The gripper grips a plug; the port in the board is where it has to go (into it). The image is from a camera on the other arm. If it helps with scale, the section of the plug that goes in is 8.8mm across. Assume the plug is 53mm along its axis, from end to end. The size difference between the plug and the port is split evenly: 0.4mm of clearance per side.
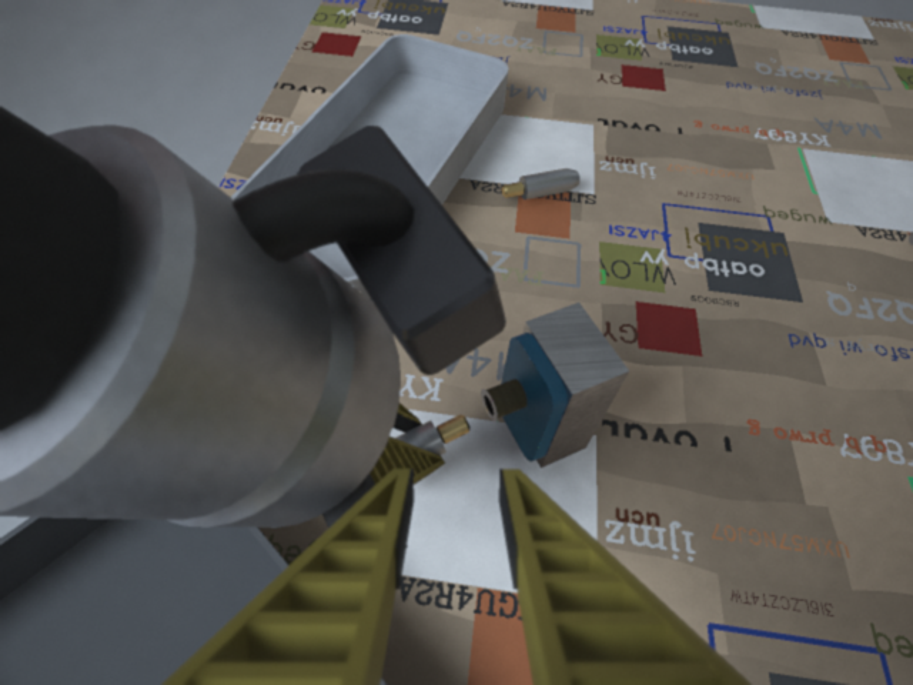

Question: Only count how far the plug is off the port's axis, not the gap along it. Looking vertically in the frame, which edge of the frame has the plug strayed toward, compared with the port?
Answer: The bottom edge
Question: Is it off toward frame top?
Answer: No
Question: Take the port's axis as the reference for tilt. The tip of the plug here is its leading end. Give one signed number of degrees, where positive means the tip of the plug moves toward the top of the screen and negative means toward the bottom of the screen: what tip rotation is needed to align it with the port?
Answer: -4.3
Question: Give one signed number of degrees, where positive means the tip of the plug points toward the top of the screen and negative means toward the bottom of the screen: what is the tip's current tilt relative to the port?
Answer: 4.3
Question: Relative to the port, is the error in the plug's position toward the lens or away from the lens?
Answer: Away from the lens
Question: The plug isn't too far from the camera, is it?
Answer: Yes, it is.
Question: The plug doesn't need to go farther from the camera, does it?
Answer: No, it doesn't.
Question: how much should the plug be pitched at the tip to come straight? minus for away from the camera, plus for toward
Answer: -6.7°
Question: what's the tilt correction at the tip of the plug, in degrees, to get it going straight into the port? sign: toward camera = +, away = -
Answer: -6.7°
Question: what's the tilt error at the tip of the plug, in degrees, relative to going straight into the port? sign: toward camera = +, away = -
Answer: +6.7°
